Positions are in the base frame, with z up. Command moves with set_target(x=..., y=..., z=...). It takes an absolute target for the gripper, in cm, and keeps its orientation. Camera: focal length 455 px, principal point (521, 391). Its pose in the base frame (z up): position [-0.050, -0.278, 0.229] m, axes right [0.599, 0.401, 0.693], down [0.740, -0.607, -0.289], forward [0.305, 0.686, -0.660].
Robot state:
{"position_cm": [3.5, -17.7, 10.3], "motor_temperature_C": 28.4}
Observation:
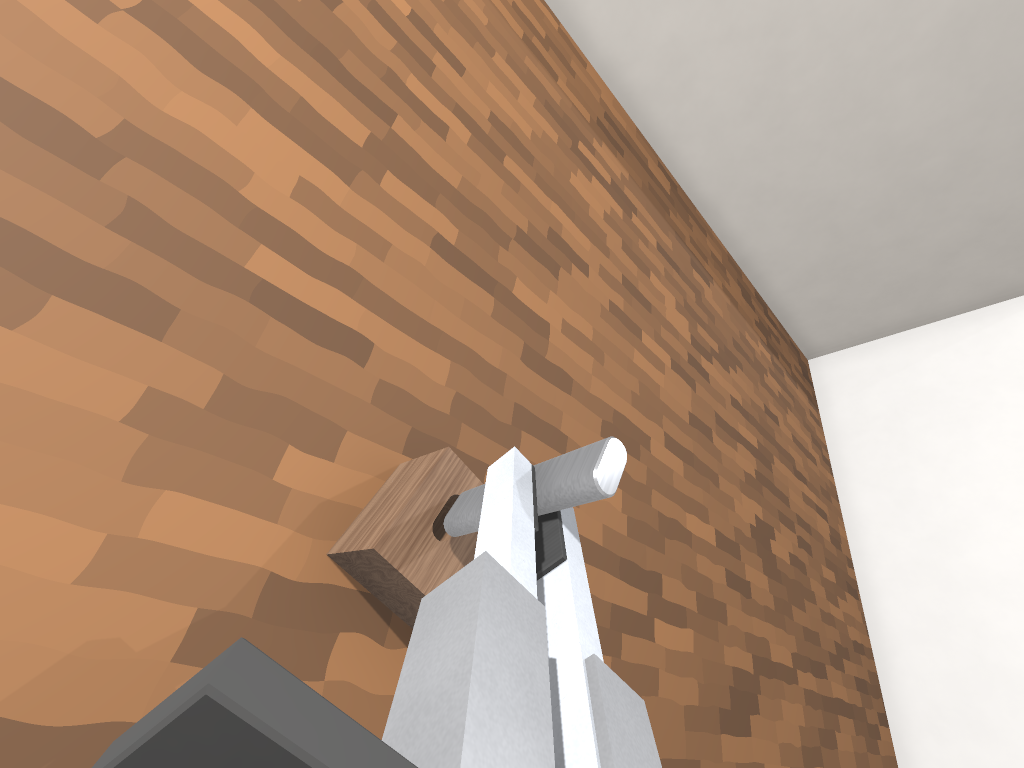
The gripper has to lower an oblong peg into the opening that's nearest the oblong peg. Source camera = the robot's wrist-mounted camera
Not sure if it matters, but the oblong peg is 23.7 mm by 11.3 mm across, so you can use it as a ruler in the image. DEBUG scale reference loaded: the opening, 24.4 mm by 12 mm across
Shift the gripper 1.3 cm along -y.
set_target(x=3.5, y=-19.0, z=10.3)
